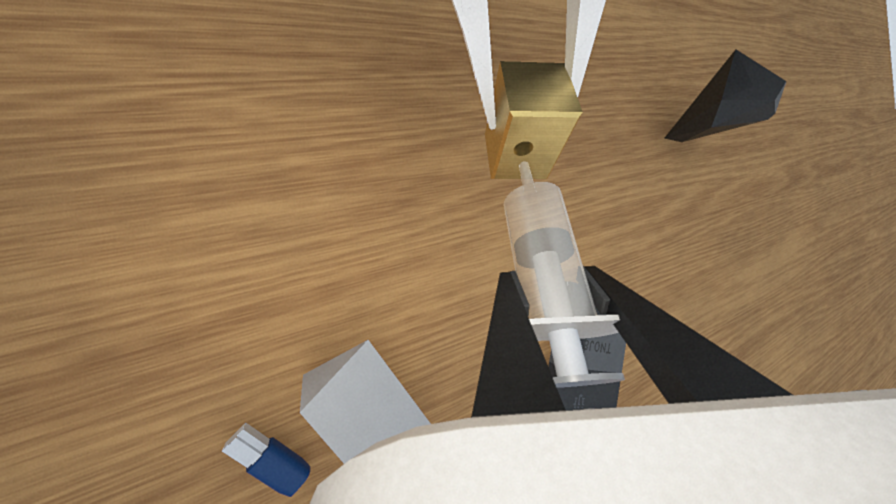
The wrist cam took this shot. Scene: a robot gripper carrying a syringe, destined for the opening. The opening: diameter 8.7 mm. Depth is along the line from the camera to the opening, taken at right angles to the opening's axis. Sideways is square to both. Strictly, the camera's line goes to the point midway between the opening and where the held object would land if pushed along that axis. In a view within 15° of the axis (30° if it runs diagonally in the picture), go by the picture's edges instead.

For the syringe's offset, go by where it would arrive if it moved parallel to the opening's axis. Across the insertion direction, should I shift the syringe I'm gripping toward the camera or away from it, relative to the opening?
I should shift it away from the camera.
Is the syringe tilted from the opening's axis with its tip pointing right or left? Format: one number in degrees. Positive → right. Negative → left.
-1
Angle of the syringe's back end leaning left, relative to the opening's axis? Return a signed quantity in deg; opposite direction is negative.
-1
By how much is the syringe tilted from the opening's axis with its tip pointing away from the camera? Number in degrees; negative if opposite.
+1
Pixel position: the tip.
(523, 164)
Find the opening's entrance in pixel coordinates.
(523, 148)
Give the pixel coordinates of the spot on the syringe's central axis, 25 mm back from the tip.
(535, 214)
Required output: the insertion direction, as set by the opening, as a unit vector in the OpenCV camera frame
[-0.05, -0.90, 0.44]
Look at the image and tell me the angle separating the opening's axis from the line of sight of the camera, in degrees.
48
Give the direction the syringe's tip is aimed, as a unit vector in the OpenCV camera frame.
[-0.06, -0.88, 0.46]
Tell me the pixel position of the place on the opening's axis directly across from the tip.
(527, 170)
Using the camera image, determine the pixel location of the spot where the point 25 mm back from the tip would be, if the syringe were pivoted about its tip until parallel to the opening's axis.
(533, 215)
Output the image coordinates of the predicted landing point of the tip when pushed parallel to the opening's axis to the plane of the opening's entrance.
(519, 143)
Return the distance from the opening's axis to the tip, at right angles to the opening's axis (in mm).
4.2
